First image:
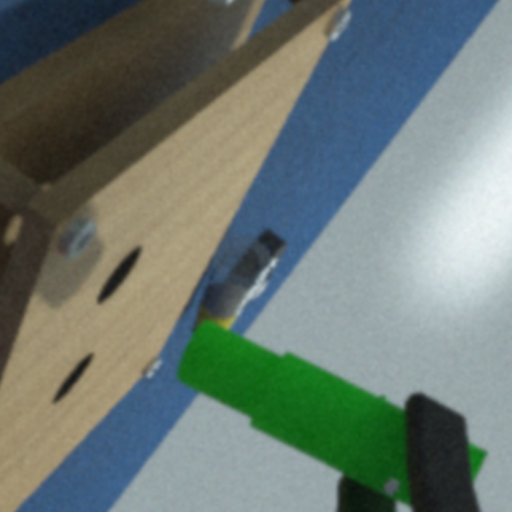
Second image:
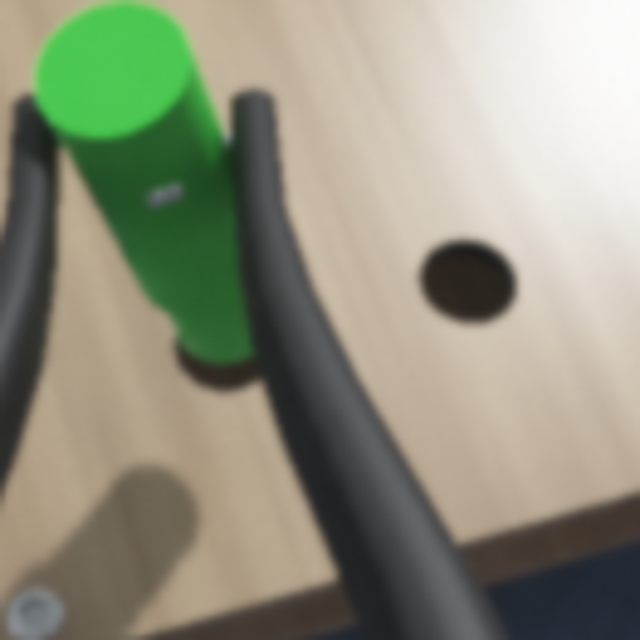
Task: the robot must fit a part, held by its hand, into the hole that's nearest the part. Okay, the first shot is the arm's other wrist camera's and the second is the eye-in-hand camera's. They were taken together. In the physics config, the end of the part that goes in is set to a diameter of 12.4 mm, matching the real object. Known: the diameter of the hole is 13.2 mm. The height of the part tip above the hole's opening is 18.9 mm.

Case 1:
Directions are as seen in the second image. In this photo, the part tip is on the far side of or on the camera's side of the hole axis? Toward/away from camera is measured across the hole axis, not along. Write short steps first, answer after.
The second image: tip at x=227, y=316, hole at x=224, y=346
The first image: tip at x=193, y=350, hole at x=119, y=275
Let g be the gap along the axis, d the offset away from the second image's camera, and s the offset to the right in the second image
s ≈ 0.1 mm
In the second image it looks 3.5 mm out along the axis: 0.46 g + 0.89 d = 3.5
In the first image it looks 17.5 mm out along the axis: 0.98 g + 0.17 d + 0.09 s = 17.5
Solving: g = 18.9 mm, d = -5.8 mm
Answer: Camera's side
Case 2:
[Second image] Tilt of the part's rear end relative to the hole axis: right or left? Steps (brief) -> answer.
Tip at x=227, y=316
50 mm back along its center line: x=123, y=92
If it were straight, that would be at x=241, y=67
The difference has a component of 116.7 px left
At about 10.53 px/mm, that's 116.7 / 10.53 = 11.1 mm
Its rear end leans asin(11.1 / 50) = 13° that way, so its tip points right
Answer: Left
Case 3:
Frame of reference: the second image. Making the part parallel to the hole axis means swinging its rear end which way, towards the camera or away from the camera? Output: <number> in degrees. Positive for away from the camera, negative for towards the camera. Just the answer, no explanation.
3
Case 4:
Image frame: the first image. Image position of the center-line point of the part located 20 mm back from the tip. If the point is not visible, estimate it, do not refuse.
x=294, y=401
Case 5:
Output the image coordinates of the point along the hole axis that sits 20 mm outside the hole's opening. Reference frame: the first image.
x=210, y=343
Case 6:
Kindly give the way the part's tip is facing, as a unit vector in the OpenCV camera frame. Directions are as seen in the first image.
[-0.89, -0.45, 0.02]
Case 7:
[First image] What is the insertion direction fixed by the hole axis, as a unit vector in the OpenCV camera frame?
[-0.79, -0.60, -0.12]
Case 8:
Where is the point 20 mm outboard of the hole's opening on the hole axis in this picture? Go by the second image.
x=228, y=269
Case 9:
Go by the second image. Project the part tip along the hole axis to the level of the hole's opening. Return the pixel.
x=223, y=387
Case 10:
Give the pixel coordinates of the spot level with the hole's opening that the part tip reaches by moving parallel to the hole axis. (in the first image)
x=105, y=284
